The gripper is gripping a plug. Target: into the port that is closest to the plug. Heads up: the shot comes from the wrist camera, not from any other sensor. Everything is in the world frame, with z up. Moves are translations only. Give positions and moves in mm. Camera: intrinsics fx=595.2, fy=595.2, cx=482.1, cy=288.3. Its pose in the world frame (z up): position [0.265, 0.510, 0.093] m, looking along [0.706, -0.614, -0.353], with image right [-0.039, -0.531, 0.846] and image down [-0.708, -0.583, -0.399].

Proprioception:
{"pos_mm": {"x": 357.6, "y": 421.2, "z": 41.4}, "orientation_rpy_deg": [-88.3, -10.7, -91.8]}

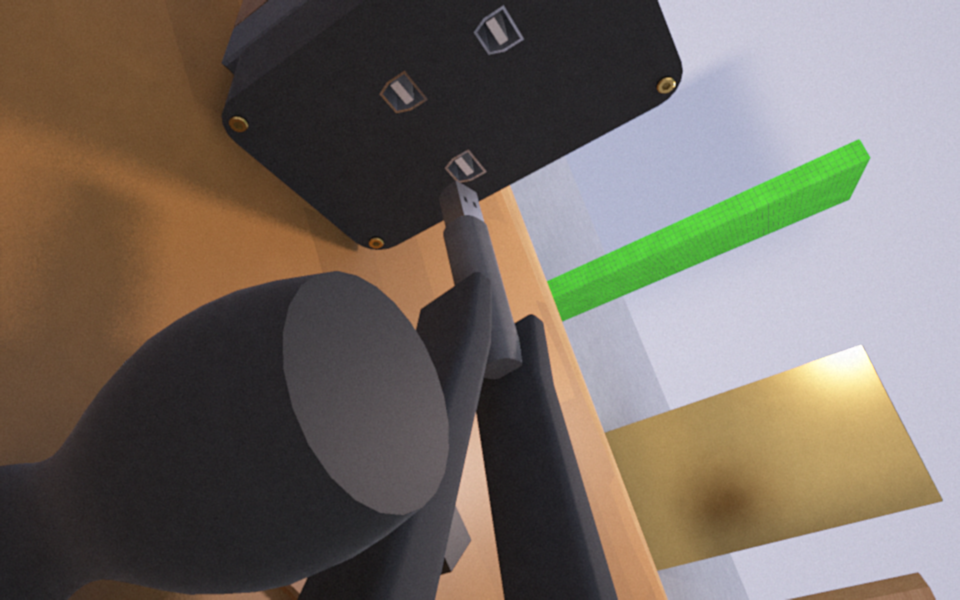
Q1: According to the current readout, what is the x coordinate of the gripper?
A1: 357.6
